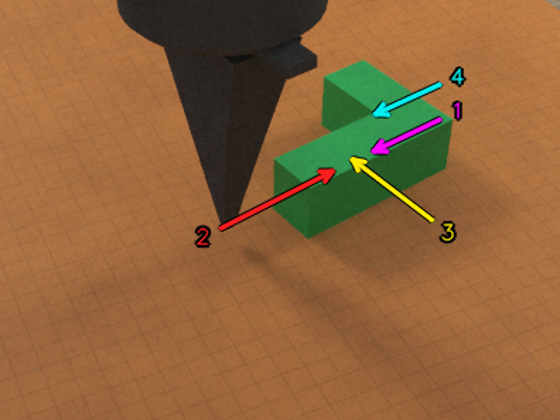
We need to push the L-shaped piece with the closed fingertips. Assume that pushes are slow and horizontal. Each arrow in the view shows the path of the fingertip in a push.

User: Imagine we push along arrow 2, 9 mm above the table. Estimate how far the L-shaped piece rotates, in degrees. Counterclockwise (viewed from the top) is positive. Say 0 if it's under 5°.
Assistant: 0
